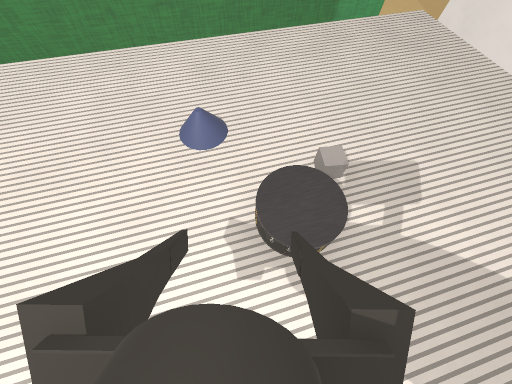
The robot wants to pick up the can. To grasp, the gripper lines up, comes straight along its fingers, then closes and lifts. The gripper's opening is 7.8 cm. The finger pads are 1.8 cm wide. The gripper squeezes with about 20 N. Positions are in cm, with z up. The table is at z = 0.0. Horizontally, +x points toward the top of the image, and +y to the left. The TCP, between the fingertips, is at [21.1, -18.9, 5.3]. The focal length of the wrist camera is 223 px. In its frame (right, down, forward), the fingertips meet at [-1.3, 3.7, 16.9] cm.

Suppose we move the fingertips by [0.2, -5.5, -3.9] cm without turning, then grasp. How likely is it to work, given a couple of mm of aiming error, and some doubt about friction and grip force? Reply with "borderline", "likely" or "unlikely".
unlikely

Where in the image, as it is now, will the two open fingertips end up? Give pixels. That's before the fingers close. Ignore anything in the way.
[258, 250] and [343, 252]

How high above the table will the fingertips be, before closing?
1.3 cm
